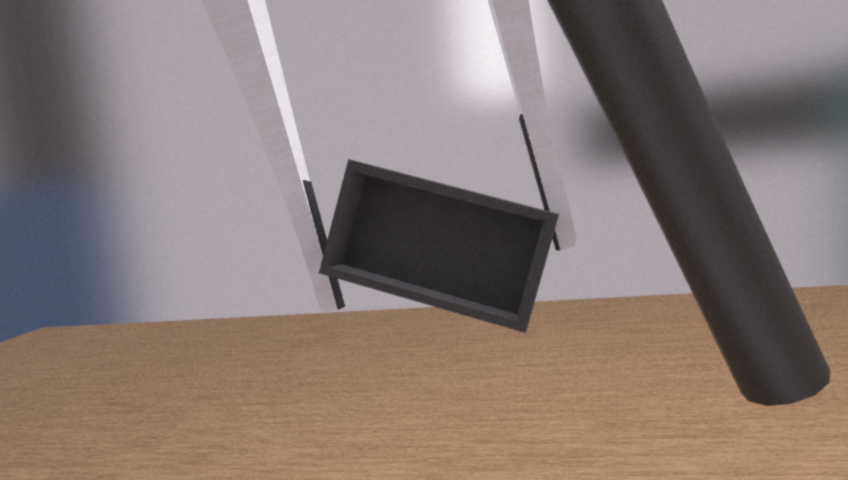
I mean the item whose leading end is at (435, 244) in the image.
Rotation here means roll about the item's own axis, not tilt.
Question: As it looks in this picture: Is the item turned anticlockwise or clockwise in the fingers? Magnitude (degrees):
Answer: Clockwise, 31 deg

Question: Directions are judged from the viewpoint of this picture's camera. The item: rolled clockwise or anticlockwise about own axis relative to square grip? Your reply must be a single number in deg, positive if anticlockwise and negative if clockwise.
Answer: -31
